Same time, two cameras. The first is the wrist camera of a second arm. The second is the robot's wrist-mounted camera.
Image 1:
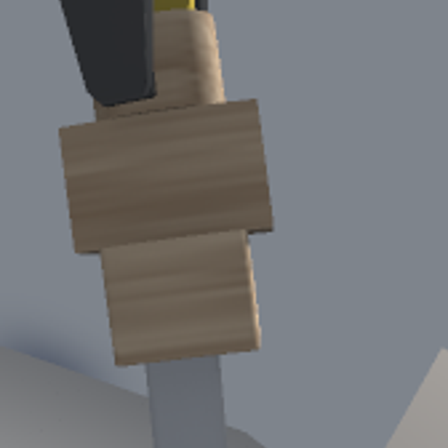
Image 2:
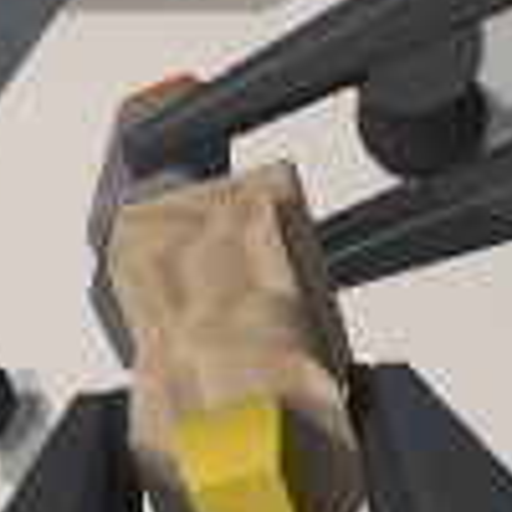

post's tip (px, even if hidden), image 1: (181, 355)
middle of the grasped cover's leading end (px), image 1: (192, 351)
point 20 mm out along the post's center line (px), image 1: (171, 242)
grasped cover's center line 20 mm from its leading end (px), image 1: (176, 230)
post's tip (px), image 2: (153, 313)
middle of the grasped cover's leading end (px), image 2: (229, 269)
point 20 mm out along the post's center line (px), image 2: (147, 370)
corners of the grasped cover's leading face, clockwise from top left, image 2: (109, 211), (292, 154), (345, 325), (169, 379)
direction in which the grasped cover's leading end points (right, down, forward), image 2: [-0.04, -0.34, 0.94]
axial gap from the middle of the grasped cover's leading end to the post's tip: 1 mm
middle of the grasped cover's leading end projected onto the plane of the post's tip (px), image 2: (229, 266)
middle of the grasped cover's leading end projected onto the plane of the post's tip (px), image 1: (193, 359)

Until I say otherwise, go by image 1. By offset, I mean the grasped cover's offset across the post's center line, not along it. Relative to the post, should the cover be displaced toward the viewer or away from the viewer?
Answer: Away from the viewer

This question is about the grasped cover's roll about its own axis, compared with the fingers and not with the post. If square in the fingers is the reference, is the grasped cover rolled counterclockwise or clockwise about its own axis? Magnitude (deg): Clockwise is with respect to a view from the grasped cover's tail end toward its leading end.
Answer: 12 deg counterclockwise

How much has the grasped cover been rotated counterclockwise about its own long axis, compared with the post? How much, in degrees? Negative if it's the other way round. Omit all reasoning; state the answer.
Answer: -6

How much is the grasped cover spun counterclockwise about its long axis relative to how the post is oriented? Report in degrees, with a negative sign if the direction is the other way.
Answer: -6

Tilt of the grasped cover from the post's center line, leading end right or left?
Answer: right

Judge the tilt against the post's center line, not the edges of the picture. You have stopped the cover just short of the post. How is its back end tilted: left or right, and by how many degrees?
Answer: Left, 2°

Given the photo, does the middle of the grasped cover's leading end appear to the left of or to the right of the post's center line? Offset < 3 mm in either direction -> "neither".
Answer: neither

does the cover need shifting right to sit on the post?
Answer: no

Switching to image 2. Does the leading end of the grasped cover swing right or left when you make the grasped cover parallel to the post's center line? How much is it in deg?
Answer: 1 deg right
